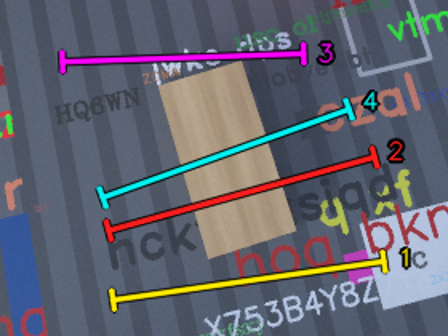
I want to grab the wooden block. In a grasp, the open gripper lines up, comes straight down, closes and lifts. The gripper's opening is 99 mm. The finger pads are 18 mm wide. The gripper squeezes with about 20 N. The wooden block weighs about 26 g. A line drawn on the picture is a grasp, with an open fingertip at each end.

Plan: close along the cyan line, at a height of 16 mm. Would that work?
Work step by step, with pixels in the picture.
Open fingertips: (102, 197) and (349, 109)
Way in: clear.
The fingers overlap it by 4 mm from their tips.
Width at the pads: 33 mm
Once gripped, the pads press on it head-on.
Weight: about 26 g
Center of mass: (225, 158), 2 mm horizontally from the middle of where it's gripped
The pads can hold that.
Answer: Yes.
